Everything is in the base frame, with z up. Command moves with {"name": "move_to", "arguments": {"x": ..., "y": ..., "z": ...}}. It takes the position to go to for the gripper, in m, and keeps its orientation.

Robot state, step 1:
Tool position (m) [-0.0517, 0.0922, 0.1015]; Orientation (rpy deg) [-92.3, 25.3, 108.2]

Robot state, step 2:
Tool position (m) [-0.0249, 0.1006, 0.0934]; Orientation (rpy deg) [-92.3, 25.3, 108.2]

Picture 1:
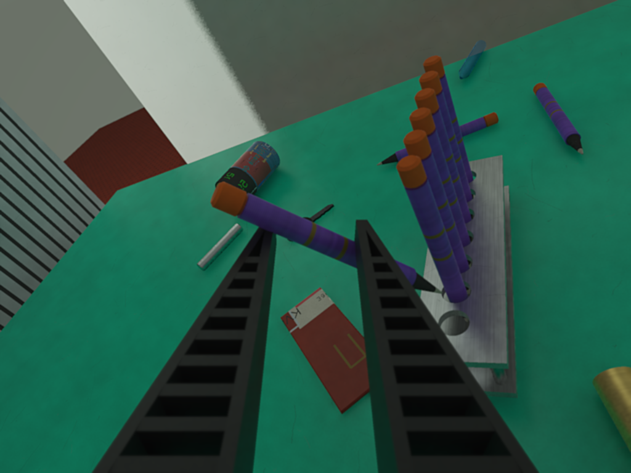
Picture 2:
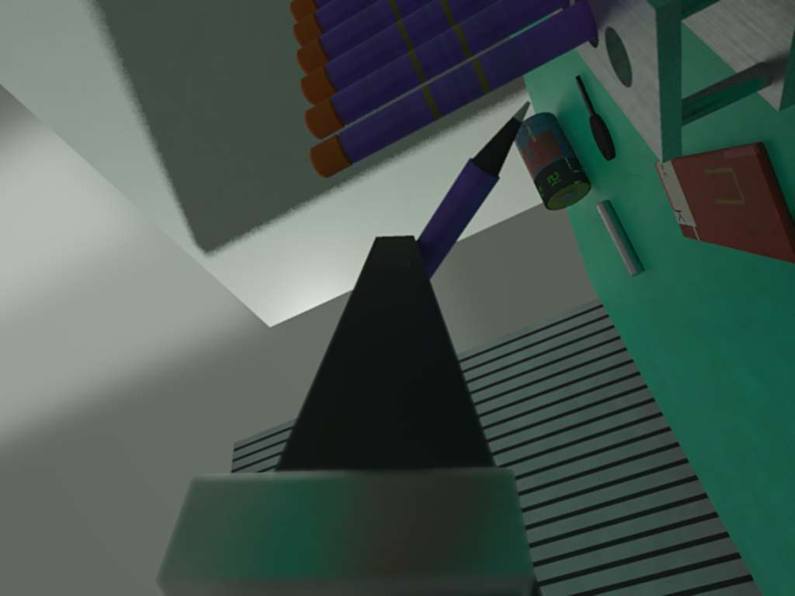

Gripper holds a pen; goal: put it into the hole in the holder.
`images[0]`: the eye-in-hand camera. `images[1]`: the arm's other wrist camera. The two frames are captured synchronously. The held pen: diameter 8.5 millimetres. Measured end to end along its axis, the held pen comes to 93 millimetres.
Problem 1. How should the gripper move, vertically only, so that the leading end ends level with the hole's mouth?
{"name": "move_to", "arguments": {"x": -0.0249, "y": 0.1006, "z": 0.0745}}

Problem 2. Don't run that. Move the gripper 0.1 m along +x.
{"name": "move_to", "arguments": {"x": 0.0751, "y": 0.1006, "z": 0.0934}}

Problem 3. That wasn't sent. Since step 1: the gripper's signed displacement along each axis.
[0.0268, 0.0084, -0.0081]
